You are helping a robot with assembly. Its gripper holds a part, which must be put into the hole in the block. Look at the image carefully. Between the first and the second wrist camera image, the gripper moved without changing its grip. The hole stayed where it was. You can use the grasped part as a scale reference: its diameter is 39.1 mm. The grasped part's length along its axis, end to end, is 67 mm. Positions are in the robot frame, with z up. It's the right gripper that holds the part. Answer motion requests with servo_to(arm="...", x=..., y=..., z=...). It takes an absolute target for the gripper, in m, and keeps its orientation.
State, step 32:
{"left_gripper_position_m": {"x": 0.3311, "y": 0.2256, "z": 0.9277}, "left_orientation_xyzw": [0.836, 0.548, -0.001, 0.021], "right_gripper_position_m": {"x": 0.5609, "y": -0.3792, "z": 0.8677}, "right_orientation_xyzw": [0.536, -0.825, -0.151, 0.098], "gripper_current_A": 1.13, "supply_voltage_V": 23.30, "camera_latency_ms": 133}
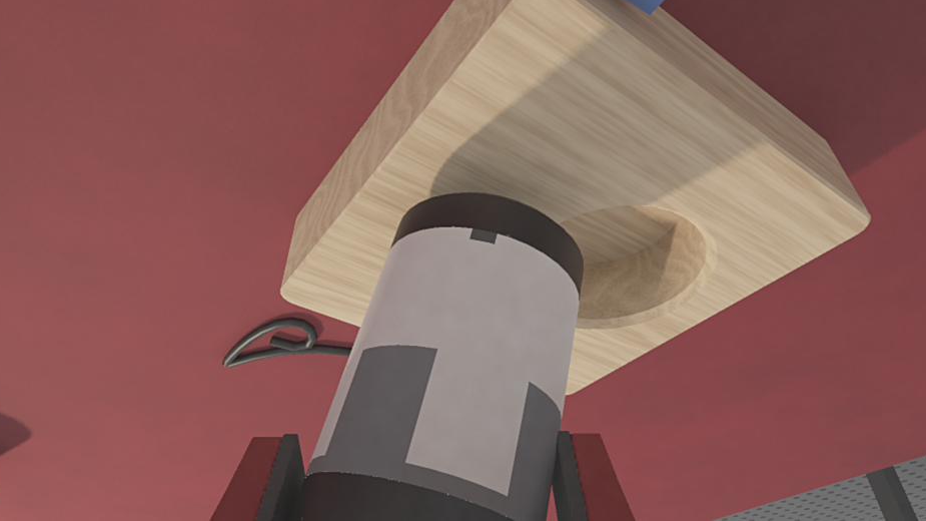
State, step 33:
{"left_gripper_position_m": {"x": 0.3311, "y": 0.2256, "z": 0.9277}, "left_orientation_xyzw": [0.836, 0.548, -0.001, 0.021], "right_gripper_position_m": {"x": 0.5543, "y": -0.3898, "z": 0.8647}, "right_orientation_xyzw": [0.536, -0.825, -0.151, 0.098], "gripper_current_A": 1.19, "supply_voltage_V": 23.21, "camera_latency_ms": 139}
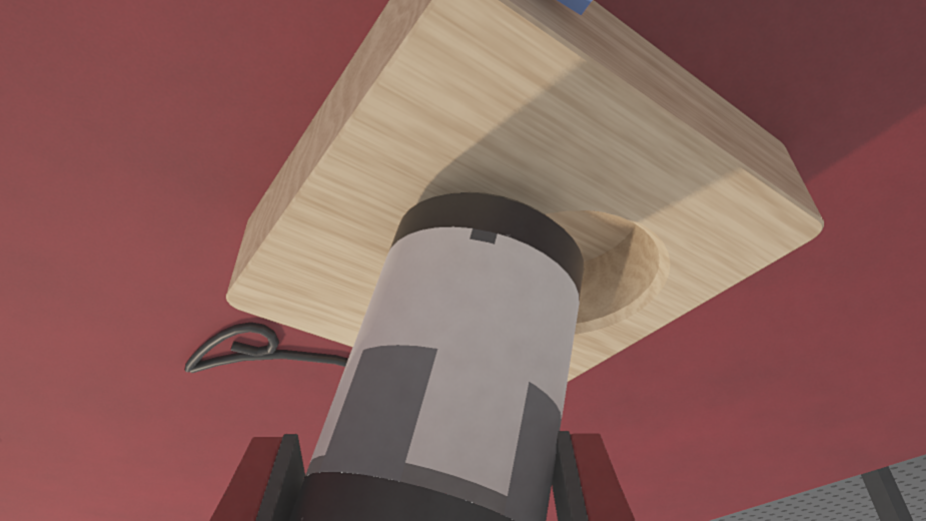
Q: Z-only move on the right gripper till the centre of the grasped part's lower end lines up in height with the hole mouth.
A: servo_to(arm="right", x=0.5543, y=-0.3898, z=0.8590)
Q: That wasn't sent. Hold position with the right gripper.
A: servo_to(arm="right", x=0.5543, y=-0.3898, z=0.8647)
